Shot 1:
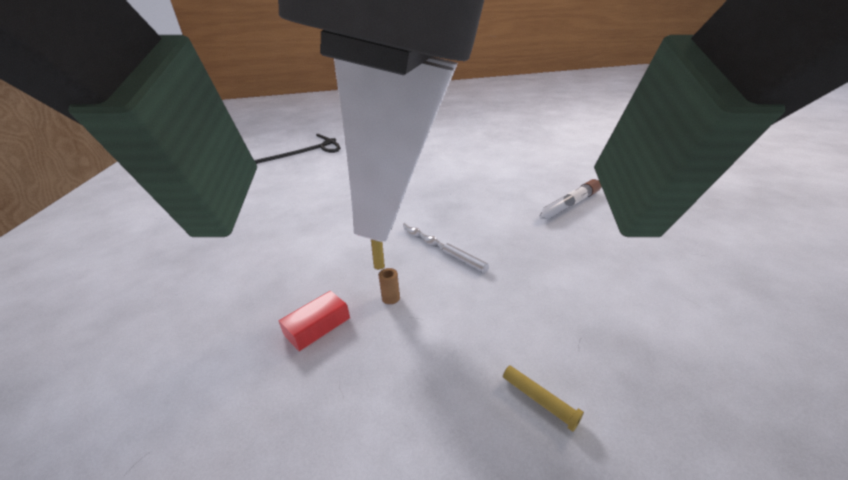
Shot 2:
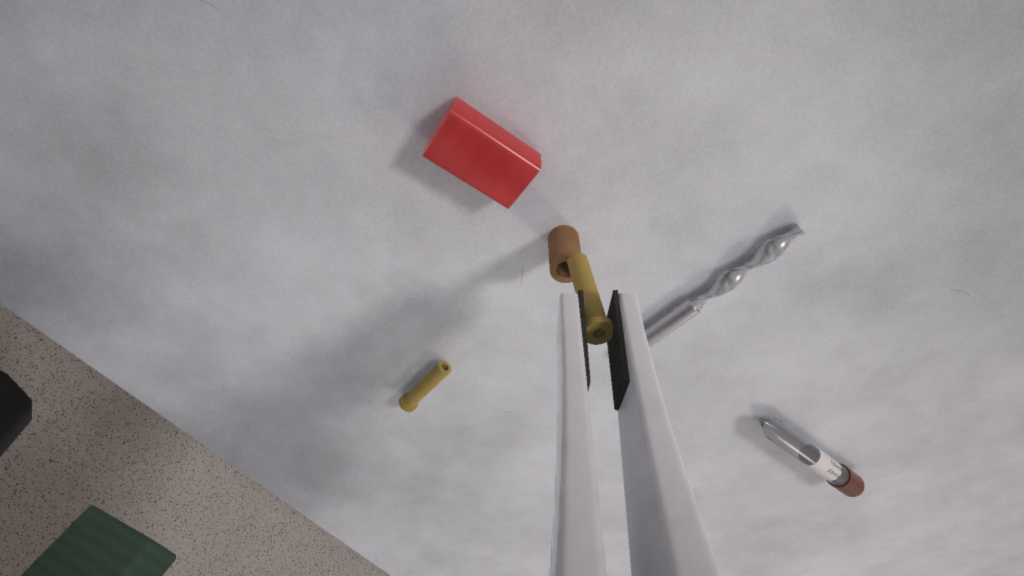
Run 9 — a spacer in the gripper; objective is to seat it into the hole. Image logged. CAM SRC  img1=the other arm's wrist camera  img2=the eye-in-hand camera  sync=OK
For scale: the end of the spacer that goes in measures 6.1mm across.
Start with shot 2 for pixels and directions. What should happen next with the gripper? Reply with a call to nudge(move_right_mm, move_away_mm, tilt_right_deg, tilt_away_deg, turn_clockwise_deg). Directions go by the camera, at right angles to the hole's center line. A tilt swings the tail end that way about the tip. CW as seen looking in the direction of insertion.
nudge(-3.6, 4.7, -6, -1, 0)
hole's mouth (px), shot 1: (387, 273)
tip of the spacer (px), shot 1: (379, 266)
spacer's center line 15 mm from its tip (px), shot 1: (376, 241)
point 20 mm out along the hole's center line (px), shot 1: (383, 241)
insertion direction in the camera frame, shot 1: [0.04, 0.85, 0.53]
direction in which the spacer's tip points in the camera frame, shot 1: [0.03, 0.90, 0.44]
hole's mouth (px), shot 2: (566, 270)
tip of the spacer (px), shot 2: (577, 260)
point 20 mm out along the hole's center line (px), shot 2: (571, 314)
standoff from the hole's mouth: 2.1 mm
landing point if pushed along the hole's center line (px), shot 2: (576, 256)
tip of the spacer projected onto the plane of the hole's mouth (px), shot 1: (379, 270)

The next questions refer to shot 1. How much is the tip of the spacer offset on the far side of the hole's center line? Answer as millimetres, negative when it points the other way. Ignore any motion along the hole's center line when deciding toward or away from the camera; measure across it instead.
4.3

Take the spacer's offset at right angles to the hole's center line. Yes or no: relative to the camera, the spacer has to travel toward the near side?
Yes
